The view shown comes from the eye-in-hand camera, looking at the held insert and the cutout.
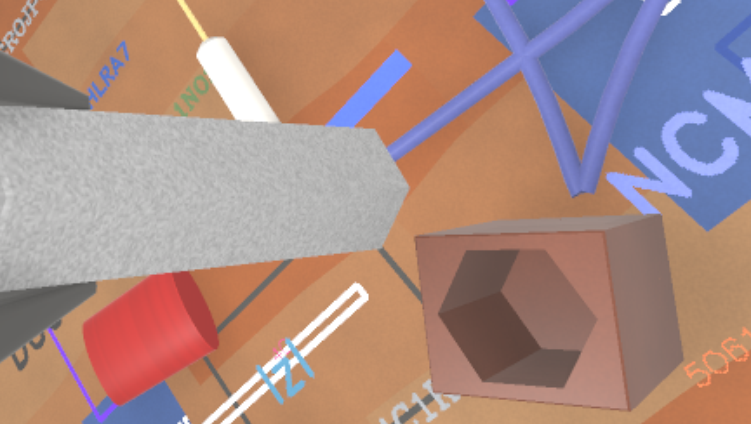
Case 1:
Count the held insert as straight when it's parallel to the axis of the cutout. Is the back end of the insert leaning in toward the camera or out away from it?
away
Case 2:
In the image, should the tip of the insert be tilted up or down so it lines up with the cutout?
up
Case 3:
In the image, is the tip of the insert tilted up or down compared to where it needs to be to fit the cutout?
down
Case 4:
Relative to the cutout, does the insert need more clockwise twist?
No.
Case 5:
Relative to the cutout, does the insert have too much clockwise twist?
Yes.
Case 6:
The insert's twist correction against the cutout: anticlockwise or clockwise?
The twist correction is anticlockwise.
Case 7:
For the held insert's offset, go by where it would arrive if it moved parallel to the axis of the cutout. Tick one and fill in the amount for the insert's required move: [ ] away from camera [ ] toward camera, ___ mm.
Toward camera, 24.5 mm
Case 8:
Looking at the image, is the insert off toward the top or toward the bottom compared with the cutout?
It's off toward the top of the image.
